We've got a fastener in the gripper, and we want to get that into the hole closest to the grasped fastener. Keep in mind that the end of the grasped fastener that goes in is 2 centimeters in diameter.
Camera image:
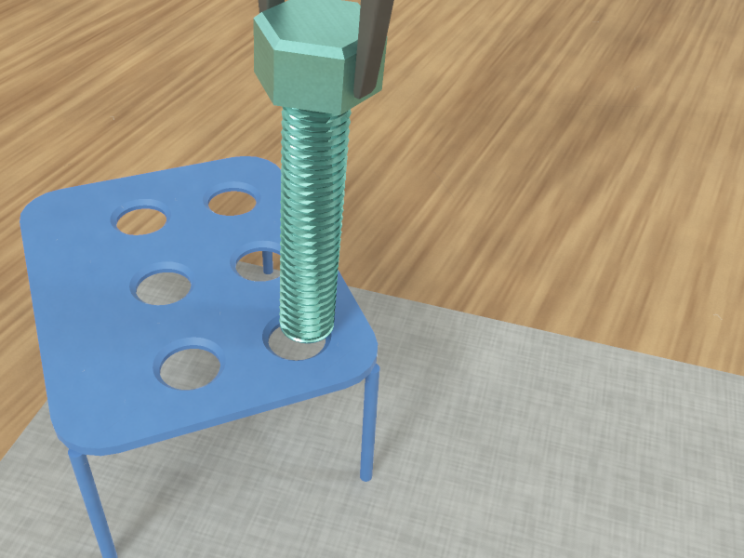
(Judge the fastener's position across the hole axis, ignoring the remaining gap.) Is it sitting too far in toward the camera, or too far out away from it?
Too far out away from it
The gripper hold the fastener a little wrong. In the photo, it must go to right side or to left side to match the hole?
Left side
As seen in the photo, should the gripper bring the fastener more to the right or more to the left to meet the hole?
It should bring it more to the left.
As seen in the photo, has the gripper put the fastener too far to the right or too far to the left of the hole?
It has put it too far to the right.
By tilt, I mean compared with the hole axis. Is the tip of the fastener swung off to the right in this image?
No.
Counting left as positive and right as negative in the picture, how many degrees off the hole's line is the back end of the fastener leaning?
-2°
